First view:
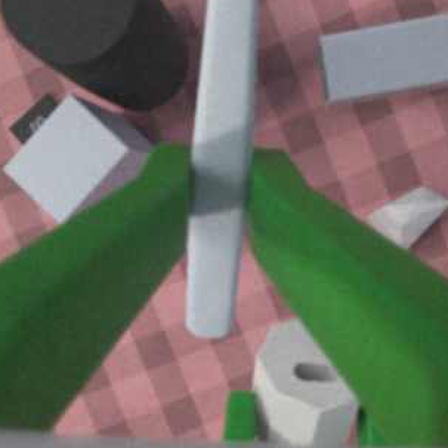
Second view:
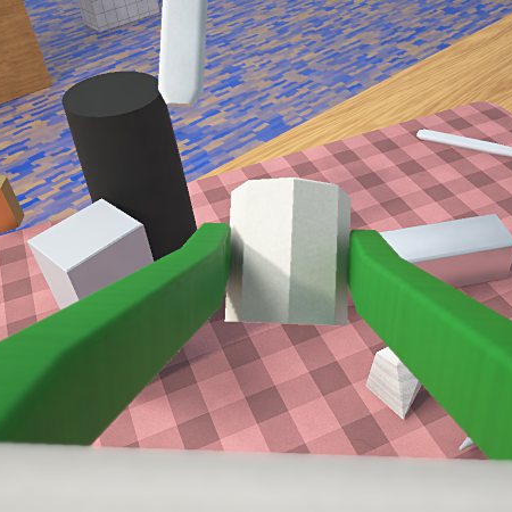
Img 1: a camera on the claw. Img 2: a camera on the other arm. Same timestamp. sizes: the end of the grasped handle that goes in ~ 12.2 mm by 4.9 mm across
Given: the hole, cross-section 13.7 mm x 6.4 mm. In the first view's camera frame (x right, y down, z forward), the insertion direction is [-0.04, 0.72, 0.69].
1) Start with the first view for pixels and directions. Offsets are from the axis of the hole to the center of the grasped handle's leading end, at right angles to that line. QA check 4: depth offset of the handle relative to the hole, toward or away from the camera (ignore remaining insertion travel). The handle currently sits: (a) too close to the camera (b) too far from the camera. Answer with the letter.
a
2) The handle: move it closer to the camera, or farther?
Farther
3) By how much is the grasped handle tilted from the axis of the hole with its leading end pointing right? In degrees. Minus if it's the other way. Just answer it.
-1
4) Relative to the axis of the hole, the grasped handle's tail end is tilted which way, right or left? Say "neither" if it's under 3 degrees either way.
neither
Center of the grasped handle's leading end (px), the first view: (209, 333)
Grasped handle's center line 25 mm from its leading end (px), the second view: (184, 14)
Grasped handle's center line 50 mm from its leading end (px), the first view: (218, 201)
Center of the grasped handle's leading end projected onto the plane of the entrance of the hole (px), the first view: (206, 378)
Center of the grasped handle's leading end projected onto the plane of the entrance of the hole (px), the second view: (175, 180)
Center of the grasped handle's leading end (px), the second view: (180, 105)
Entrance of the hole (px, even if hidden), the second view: (292, 189)
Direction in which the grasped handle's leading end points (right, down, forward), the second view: [-0.04, 1.00, -0.02]
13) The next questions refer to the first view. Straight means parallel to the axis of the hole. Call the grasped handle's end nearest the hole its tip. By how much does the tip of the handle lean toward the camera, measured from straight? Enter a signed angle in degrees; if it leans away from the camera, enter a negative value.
-4°
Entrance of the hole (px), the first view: (316, 372)
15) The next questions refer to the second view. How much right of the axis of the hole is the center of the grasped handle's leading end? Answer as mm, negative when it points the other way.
-31.9
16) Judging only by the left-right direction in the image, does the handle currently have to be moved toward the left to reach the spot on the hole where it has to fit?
No
